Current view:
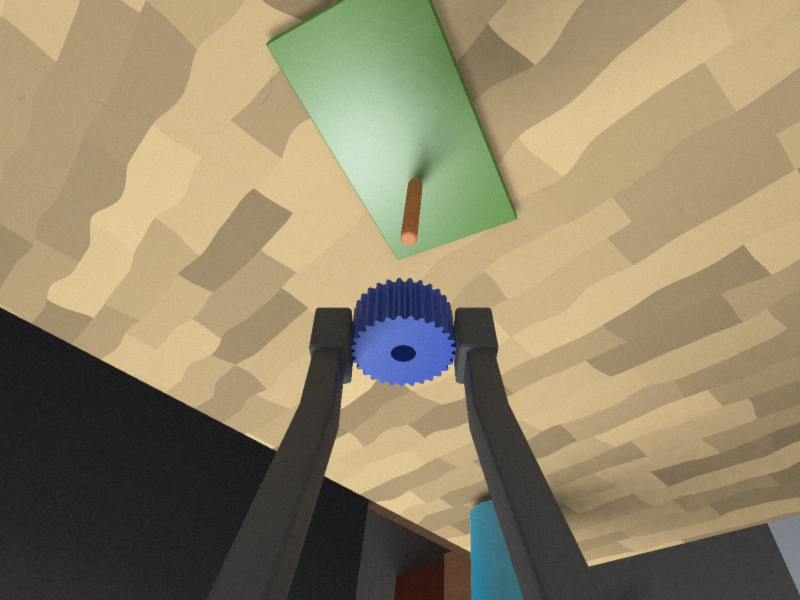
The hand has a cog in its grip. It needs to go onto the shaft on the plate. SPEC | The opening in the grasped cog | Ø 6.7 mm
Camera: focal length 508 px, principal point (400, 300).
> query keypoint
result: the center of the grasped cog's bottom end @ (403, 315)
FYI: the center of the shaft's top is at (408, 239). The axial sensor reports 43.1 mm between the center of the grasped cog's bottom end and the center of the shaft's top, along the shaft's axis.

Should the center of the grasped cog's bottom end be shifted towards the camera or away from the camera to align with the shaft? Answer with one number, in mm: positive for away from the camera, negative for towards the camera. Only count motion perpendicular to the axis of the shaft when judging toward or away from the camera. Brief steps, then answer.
Leading end at (403, 315), shaft at (408, 239)
Gap along the axis ≈ 43.1 mm
Pushed straight on, it lands at (412, 229)
Its miss has a component of 10.7 px towards the camera
Scale that way ≈ 2.36 px/mm
Offset = 10.7 / 2.36 = 4.5 mm
Final answer: 4.5
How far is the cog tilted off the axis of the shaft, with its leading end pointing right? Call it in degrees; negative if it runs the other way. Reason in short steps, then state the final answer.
Leading end at (403, 315)
10 mm back along its center line: (403, 341)
If it were straight, that would be at (400, 340)
The difference has a component of 3.1 px right
At about 3.71 px/mm, that's 3.1 / 3.71 = 0.8 mm
Its tail end leans asin(0.8 / 10) = 5° that way, so its leading end points left
Final answer: -5
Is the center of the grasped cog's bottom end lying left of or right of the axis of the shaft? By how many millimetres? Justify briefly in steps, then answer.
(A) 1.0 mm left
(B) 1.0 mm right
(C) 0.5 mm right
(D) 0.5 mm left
Leading end at (403, 315), shaft at (408, 239)
Gap along the axis ≈ 43.1 mm
Pushed straight on, it lands at (412, 229)
Its miss has a component of 3.0 px right
Scale that way ≈ 2.86 px/mm
Offset = 3.0 / 2.86 = 1.0 mm
Final answer: B
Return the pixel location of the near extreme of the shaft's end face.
(409, 233)
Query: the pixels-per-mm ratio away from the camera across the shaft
2.3
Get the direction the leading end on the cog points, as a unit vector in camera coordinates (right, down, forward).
[0.00, -0.68, 0.74]
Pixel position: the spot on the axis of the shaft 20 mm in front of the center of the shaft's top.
(404, 275)
